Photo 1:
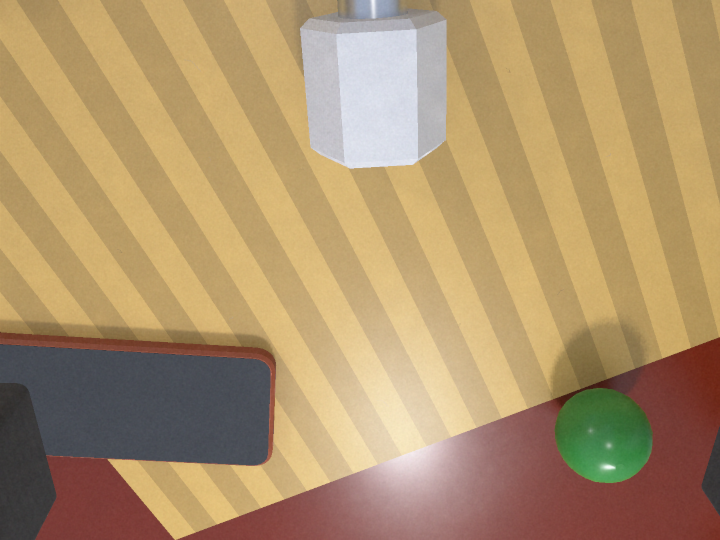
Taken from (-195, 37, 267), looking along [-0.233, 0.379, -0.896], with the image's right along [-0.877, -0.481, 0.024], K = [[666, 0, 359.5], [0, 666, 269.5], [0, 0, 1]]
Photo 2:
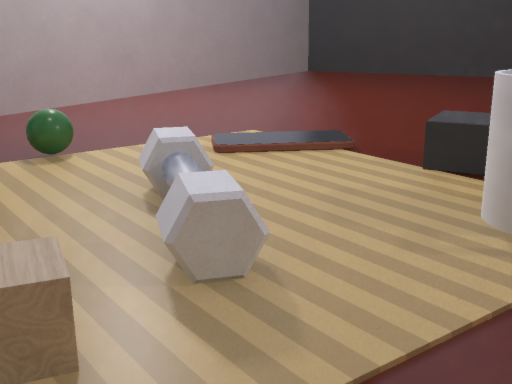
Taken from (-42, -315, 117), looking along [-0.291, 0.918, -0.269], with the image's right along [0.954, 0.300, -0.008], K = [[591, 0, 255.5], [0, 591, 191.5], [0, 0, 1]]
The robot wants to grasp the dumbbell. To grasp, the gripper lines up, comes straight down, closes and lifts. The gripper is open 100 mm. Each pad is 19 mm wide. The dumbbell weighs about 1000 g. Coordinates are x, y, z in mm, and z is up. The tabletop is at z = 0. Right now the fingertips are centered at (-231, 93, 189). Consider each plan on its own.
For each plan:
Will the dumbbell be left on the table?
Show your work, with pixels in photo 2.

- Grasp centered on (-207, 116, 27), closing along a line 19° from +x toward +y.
Open fingertips: (159, 146) and (285, 144)
Their height above the table: 27 mm
Way in: clear.
The fingers overlap it by 16 mm from their tips.
They only catch its edge, so the first finger pushes it aside.
Answer: Yes.

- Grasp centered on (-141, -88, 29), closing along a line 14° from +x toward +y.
Open fingertips: (87, 232) and (311, 235)
Their height above the table: 29 mm
Way in: clear.
The fingers overlap it by 13 mm from their tips.
They meet a corner or a slope.
That's too steep for friction to hold.
Answer: Yes.
